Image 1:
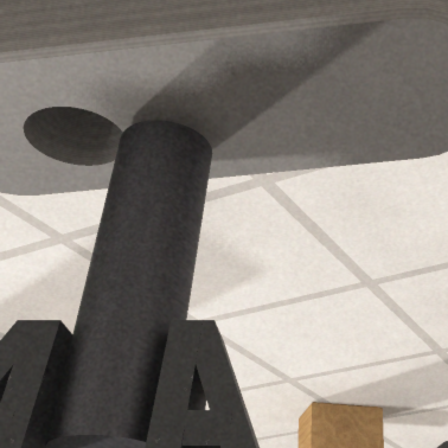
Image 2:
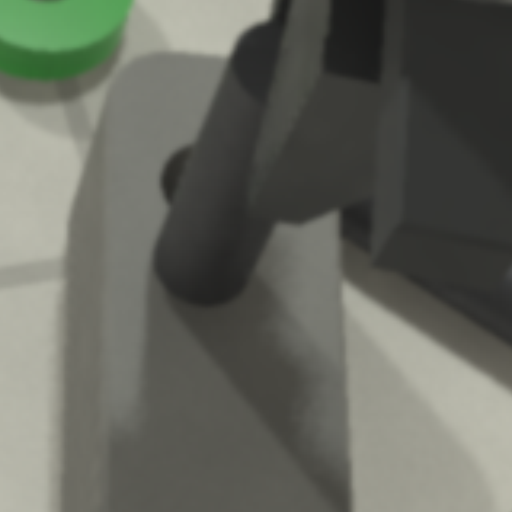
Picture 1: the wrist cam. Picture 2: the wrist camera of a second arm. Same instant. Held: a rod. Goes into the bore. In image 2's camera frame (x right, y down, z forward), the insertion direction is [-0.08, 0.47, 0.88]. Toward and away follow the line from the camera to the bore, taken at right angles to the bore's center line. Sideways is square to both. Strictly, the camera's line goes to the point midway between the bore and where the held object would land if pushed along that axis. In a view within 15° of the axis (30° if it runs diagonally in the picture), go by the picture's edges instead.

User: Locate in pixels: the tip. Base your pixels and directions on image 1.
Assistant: (166, 148)
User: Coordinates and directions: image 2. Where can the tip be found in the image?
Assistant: (201, 263)
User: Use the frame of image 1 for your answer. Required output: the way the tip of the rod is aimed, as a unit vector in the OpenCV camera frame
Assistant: [0.00, -0.82, 0.57]
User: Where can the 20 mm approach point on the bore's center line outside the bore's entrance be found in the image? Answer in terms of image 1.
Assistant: (44, 270)
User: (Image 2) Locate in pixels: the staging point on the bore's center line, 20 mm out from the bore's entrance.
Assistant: (251, 97)
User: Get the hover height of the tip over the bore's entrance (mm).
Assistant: 1.8 mm
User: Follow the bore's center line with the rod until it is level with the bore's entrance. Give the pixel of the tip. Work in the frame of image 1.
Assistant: (168, 137)
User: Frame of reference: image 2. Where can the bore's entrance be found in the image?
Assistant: (212, 186)
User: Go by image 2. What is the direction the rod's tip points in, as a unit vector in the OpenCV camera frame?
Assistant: [-0.09, 0.50, 0.86]
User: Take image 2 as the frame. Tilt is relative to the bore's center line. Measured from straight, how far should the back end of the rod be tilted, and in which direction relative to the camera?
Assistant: 2.1°, toward the camera
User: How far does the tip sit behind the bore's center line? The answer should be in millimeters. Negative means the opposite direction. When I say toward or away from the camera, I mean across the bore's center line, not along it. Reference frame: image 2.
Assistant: -12.0
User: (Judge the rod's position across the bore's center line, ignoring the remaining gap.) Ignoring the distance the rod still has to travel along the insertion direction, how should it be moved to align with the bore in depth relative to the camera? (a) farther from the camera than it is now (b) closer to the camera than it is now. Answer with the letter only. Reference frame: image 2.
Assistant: a
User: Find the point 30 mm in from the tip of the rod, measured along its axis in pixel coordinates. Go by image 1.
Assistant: (124, 362)
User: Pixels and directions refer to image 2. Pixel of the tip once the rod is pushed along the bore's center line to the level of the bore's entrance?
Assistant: (198, 270)
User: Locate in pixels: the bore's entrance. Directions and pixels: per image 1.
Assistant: (75, 137)
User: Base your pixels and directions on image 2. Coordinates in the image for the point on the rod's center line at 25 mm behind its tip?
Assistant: (253, 146)
